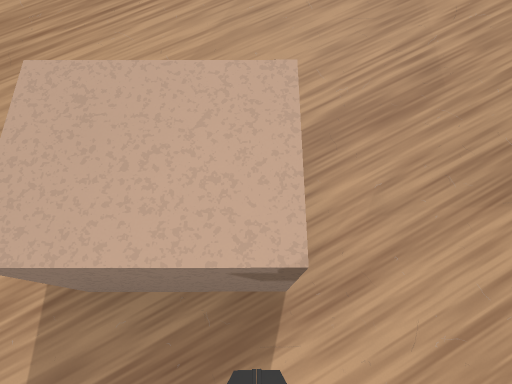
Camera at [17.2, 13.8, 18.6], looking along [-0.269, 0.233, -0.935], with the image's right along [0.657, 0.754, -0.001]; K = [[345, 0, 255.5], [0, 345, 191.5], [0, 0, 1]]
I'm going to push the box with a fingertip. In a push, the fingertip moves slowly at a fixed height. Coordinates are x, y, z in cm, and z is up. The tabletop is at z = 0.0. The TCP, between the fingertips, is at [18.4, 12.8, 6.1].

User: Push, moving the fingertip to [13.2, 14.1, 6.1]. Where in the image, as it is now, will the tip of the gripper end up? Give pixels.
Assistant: [191, 230]

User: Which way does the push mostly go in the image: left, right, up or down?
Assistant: up

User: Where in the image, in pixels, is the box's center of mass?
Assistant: [176, 194]

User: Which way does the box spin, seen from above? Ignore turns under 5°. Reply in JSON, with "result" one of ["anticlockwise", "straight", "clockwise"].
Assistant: {"result": "straight"}

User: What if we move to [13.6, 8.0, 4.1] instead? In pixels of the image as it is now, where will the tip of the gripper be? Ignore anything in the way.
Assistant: [77, 354]

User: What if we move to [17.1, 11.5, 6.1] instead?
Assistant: [199, 369]

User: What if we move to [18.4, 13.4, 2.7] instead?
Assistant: [267, 354]

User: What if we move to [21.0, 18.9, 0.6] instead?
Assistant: [384, 312]
